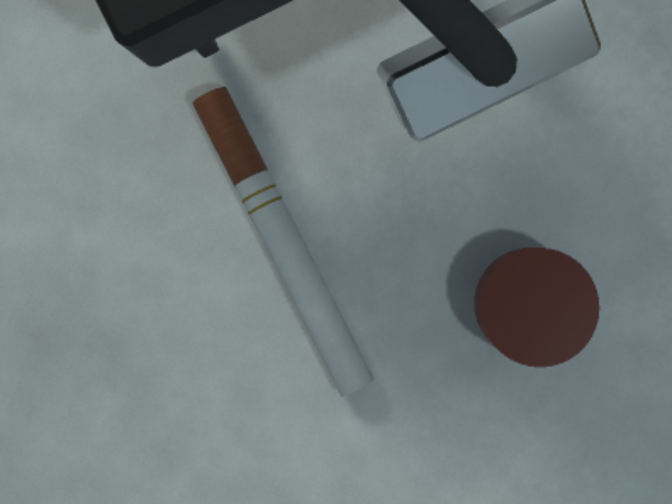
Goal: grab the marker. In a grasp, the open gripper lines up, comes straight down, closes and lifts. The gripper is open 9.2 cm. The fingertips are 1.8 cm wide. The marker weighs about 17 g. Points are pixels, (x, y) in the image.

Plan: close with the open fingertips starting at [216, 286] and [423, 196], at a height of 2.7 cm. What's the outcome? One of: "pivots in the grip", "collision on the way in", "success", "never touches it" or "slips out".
never touches it
